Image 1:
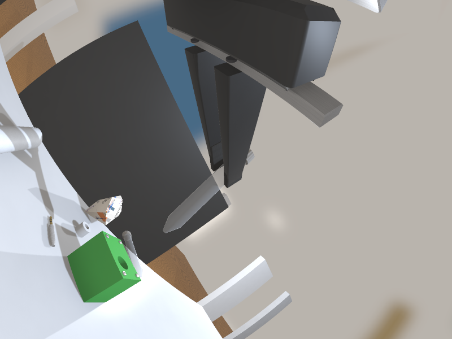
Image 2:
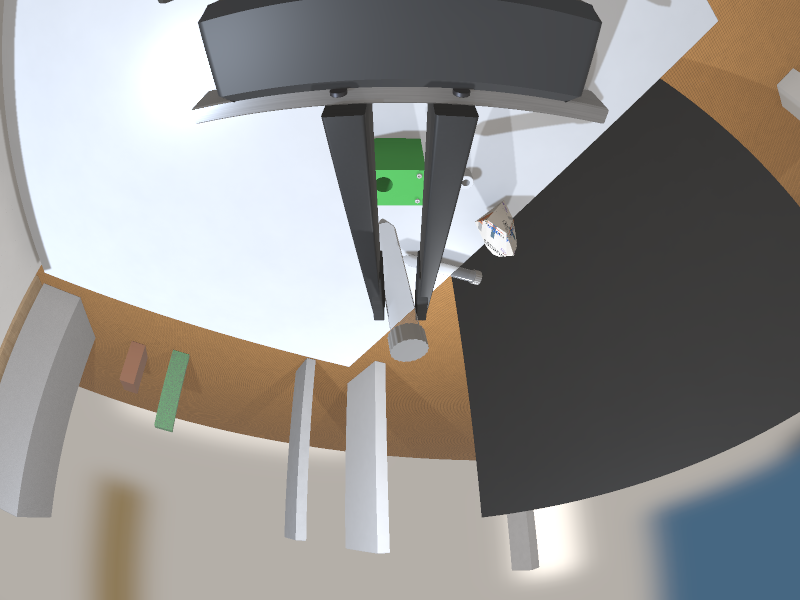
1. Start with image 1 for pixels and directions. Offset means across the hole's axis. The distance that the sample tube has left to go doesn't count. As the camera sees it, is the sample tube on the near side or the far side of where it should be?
the near side

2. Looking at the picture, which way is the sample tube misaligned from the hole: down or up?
Up

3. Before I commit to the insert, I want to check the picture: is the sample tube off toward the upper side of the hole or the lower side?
It's off toward the upper side in the picture.

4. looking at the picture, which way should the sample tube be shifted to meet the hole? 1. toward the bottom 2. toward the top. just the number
1

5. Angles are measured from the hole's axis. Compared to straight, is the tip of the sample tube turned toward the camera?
No

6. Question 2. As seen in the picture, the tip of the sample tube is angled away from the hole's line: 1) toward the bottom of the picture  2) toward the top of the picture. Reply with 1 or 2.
1
